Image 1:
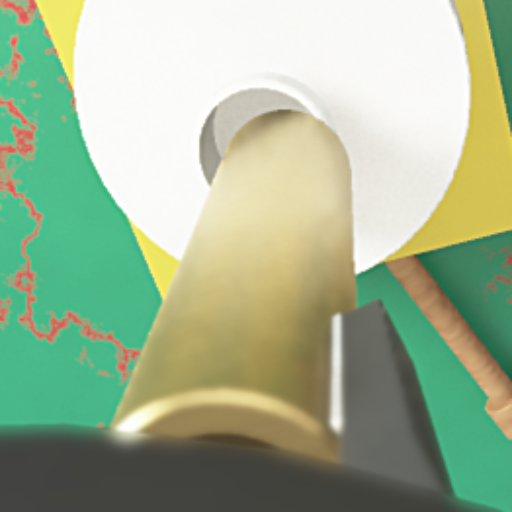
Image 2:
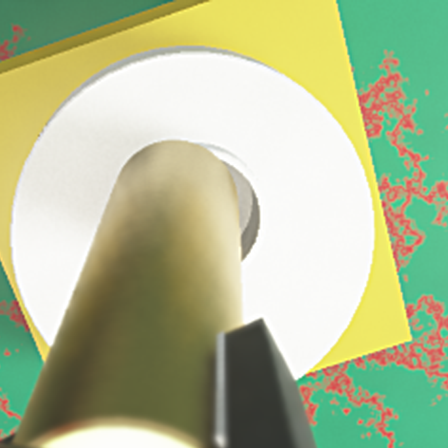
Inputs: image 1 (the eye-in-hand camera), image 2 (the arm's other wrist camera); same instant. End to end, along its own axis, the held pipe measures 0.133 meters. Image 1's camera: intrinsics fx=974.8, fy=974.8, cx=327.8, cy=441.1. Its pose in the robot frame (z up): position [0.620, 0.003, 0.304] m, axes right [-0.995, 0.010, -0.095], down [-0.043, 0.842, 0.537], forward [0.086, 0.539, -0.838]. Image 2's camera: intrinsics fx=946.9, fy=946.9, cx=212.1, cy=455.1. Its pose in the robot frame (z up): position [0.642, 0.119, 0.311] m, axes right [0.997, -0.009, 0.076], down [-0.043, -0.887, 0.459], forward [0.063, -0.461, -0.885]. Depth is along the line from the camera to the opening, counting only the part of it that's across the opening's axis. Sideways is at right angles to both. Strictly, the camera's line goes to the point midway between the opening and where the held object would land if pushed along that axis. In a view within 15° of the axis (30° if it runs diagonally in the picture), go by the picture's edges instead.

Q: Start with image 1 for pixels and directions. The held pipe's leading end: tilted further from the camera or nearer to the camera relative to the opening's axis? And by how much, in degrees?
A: further, 5 deg

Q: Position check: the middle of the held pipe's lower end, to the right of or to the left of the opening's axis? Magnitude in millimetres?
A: right, 6.6 mm

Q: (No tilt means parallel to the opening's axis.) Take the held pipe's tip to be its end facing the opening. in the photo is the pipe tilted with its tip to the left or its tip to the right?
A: left

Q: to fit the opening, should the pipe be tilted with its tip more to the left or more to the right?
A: right

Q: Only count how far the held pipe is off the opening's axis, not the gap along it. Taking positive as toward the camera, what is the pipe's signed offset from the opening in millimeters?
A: -1.2 mm

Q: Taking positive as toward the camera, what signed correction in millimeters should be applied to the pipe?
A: +1.2 mm

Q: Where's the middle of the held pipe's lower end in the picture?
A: (286, 176)

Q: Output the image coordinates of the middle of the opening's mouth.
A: (263, 155)

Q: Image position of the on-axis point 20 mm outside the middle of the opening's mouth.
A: (248, 184)

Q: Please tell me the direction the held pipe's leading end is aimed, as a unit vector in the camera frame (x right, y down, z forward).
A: [0.01, -0.50, 0.87]

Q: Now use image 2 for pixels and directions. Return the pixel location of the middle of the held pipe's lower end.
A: (175, 204)

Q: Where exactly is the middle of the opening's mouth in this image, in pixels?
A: (198, 220)

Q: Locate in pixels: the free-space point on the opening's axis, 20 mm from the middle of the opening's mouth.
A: (204, 242)

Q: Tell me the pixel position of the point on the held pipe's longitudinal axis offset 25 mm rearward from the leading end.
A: (170, 237)

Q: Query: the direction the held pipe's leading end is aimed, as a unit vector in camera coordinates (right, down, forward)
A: [0.01, -0.50, 0.87]

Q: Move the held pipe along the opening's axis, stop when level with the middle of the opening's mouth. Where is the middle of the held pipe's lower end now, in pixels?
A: (175, 202)

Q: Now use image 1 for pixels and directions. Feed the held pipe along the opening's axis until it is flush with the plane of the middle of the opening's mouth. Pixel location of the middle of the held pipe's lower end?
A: (287, 174)

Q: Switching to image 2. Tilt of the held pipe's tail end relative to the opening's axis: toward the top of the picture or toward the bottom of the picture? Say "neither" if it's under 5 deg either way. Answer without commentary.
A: neither

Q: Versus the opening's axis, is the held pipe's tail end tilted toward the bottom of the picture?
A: yes

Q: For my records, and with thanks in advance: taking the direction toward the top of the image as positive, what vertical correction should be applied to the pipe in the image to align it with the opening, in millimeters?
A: -4.0 mm

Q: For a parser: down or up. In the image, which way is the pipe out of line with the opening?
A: up

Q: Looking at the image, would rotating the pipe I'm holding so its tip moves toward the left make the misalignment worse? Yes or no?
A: No
